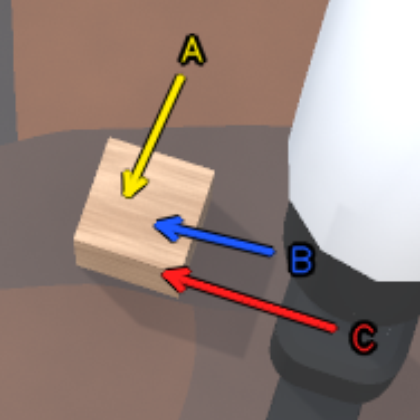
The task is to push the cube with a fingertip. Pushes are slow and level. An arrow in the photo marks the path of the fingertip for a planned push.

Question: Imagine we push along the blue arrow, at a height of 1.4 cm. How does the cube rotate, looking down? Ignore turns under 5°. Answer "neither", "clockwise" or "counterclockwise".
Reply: neither
